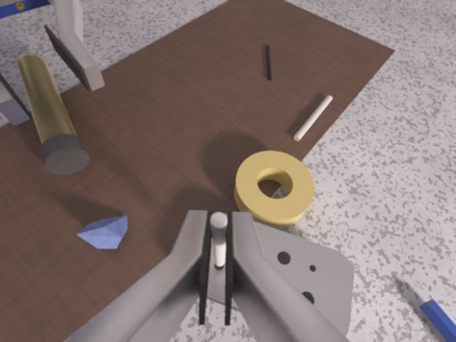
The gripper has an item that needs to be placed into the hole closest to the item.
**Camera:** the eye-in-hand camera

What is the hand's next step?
It's lined up and straight, so slide it straight in.
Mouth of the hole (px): (219, 265)
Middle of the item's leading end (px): (219, 261)
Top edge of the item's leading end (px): (219, 255)
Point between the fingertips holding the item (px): (219, 229)
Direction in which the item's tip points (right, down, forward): [-0.02, 0.51, 0.86]
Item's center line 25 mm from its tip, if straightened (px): (221, 248)
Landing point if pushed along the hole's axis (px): (219, 265)
